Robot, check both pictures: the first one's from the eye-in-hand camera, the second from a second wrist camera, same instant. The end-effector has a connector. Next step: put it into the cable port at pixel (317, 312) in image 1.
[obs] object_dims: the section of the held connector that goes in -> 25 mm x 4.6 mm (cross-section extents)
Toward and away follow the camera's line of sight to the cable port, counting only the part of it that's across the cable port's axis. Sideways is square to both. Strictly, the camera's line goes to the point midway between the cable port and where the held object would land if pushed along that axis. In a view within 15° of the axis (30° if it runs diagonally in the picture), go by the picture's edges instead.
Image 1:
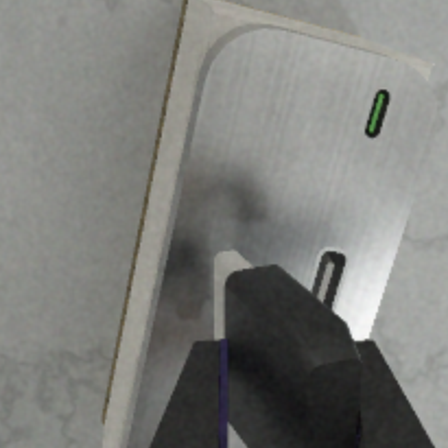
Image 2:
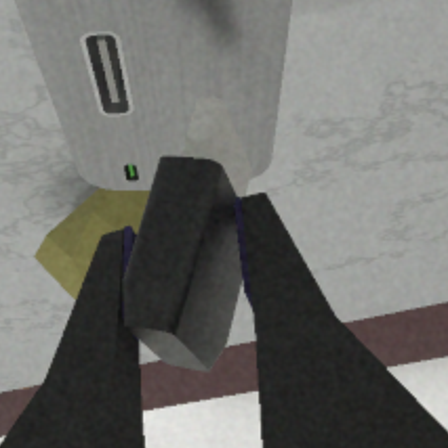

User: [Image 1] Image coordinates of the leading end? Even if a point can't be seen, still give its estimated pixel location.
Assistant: [225, 316]
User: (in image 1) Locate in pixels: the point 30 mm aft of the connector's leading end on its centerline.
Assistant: [301, 399]
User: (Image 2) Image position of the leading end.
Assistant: [226, 136]
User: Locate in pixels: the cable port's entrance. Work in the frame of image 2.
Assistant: [108, 77]
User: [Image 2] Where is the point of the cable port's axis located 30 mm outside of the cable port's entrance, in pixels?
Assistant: [109, 229]
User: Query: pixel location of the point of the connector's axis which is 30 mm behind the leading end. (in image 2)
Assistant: [183, 296]
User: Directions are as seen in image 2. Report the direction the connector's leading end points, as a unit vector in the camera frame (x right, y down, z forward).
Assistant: [0.26, -0.91, 0.32]
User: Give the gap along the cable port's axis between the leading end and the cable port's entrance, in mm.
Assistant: 13.2 mm
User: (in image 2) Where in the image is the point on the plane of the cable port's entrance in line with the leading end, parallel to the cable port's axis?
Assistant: [222, 72]
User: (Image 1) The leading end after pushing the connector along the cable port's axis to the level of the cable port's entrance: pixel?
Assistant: [218, 289]
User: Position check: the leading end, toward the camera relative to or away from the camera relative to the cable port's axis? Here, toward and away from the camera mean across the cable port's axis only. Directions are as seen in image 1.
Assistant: toward
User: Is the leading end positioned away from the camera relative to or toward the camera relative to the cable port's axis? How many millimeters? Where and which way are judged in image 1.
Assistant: toward, 12.3 mm
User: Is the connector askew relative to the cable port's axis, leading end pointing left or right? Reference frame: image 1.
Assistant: left
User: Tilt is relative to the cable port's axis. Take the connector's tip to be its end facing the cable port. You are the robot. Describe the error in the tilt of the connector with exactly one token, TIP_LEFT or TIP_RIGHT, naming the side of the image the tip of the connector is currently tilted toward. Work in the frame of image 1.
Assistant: TIP_LEFT
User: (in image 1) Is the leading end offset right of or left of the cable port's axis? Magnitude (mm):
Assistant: left, 16.3 mm
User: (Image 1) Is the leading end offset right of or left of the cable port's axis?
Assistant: left
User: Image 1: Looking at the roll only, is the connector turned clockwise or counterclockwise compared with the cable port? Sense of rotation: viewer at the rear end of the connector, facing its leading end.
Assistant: counterclockwise
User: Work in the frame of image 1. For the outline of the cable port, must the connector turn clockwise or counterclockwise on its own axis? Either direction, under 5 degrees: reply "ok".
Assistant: clockwise
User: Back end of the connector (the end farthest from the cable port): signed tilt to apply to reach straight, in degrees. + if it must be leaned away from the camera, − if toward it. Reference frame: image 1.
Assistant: -9.3°
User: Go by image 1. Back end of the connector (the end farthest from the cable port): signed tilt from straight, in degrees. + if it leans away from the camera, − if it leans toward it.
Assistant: 9.3°
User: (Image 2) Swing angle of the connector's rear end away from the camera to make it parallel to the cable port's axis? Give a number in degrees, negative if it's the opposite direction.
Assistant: -1.4
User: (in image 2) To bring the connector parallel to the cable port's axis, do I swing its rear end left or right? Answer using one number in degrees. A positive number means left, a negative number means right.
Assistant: -16.7
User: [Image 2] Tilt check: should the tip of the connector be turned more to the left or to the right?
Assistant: left
